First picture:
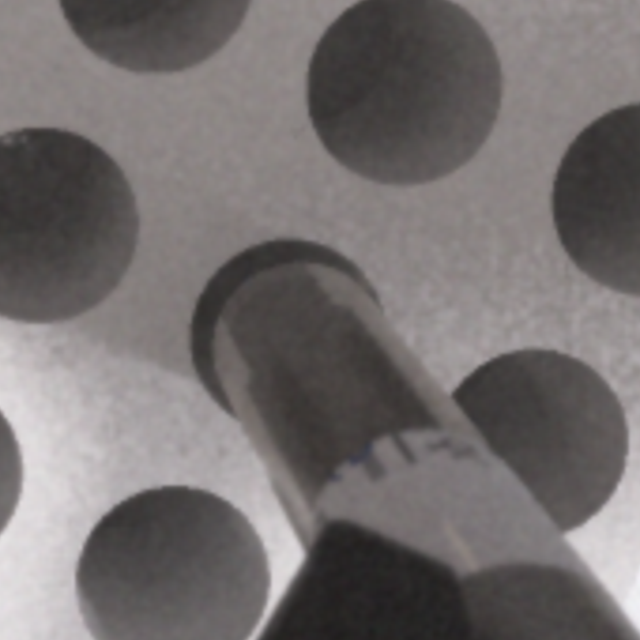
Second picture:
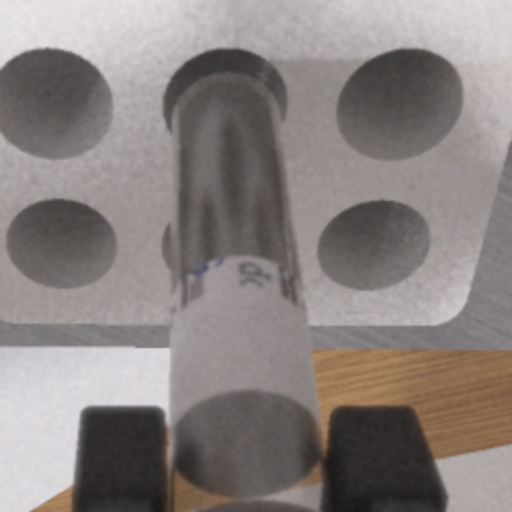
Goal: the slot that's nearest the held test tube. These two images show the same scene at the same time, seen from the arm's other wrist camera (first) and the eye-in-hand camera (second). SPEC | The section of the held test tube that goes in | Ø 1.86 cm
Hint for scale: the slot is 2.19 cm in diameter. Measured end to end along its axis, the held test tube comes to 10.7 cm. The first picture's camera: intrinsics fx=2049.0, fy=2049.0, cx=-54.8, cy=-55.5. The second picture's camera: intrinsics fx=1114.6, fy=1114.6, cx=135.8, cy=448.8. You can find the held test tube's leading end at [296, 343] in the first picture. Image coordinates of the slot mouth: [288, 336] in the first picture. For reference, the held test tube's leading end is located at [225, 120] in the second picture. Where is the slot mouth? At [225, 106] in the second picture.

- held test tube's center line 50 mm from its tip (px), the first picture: [411, 523]
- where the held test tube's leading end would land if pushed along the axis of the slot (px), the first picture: [289, 334]
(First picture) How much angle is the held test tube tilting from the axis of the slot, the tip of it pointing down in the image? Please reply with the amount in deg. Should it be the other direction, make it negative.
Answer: -3
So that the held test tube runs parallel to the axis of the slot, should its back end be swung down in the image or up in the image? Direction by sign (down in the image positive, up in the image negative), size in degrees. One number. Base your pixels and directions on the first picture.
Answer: -3
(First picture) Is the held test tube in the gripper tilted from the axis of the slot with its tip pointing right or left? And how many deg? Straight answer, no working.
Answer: right, 1°
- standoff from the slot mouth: 4.0 mm
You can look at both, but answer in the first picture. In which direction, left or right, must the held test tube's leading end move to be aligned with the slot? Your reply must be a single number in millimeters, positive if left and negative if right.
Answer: 0.1
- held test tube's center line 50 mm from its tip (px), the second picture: [236, 297]
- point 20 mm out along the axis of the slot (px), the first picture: [328, 387]
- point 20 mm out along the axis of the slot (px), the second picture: [229, 172]
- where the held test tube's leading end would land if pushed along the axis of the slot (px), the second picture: [224, 107]
